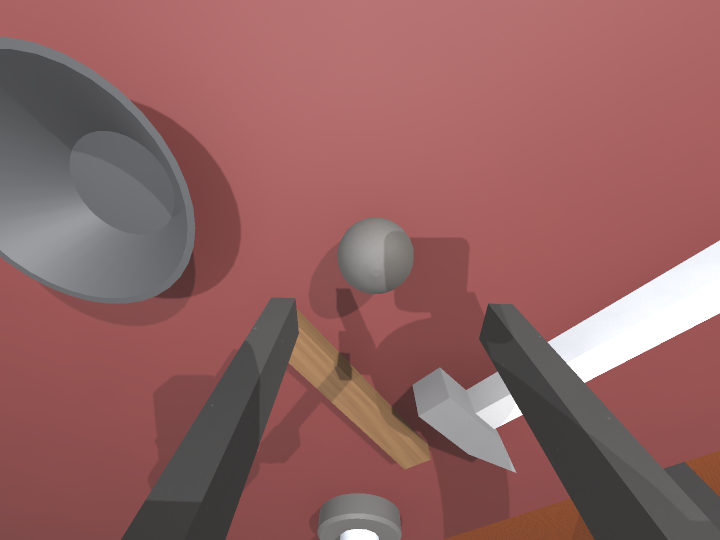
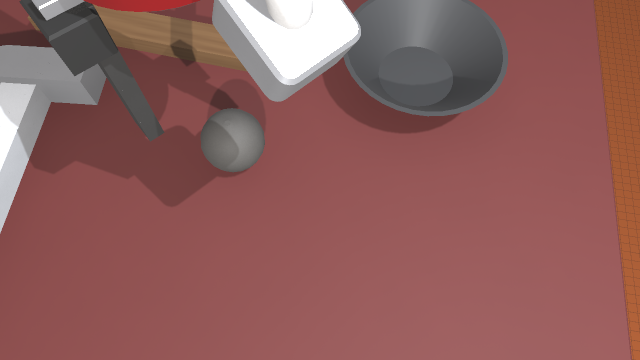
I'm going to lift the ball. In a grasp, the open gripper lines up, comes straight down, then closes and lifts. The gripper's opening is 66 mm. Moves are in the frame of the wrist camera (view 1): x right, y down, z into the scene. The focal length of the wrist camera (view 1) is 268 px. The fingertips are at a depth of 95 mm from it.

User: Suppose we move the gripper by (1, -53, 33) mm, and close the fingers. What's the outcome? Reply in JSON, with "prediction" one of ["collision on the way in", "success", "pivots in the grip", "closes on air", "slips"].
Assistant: {"prediction": "closes on air"}

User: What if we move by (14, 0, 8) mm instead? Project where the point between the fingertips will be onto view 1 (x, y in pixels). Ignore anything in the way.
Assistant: (424, 314)

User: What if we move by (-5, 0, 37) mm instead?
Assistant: (372, 304)
